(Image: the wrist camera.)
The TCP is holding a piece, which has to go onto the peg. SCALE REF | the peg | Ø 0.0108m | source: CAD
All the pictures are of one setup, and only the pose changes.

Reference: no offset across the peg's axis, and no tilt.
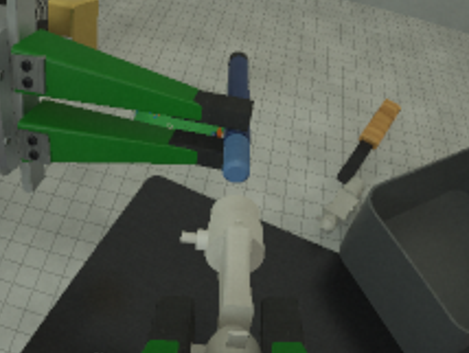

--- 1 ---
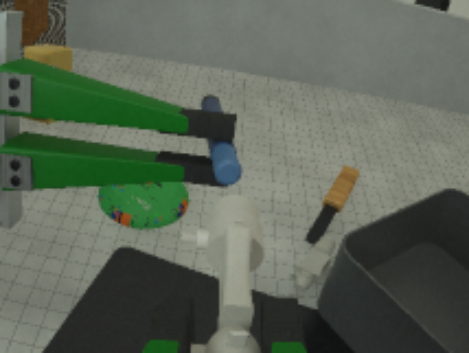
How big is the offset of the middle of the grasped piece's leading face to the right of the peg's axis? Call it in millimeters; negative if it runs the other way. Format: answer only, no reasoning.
-1.2
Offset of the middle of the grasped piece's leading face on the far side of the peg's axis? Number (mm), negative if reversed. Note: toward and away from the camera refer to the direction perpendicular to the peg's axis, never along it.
5.0
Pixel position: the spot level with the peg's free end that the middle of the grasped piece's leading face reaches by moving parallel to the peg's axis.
(228, 186)
